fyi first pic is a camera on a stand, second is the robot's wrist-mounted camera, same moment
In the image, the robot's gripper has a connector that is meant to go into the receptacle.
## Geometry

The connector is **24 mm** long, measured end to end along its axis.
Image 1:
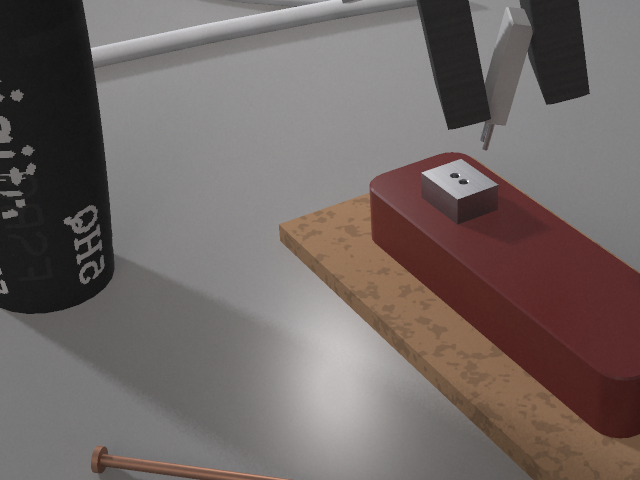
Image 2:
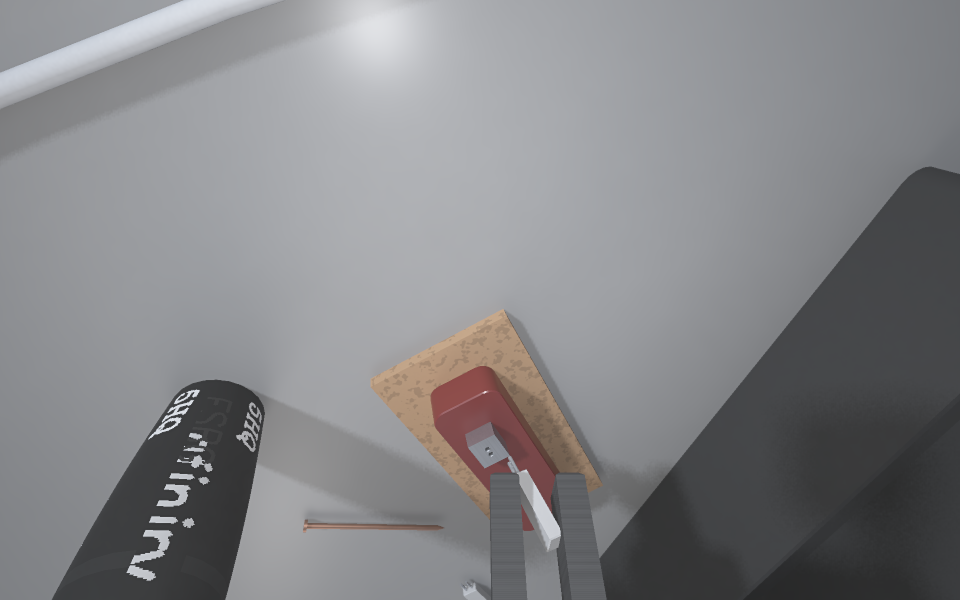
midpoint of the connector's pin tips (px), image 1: (483, 144)
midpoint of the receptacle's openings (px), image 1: (459, 178)
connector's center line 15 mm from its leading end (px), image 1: (505, 67)
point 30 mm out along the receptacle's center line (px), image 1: (459, 12)
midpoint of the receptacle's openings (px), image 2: (489, 451)
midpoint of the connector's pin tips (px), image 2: (509, 460)
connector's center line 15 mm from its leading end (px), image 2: (535, 508)
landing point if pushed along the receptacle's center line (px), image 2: (504, 445)
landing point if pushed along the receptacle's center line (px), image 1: (483, 171)
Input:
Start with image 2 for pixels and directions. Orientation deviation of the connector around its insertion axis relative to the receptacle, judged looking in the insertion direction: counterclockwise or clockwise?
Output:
clockwise
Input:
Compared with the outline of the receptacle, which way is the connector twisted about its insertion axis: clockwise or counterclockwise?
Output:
It's twisted clockwise.
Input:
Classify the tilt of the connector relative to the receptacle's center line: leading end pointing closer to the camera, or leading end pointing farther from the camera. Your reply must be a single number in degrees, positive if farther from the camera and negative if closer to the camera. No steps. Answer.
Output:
-8
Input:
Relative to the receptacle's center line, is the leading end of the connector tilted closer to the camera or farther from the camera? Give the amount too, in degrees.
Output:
8° closer
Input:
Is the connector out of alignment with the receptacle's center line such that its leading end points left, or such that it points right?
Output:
left
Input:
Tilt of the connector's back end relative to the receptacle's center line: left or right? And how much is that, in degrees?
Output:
11° right
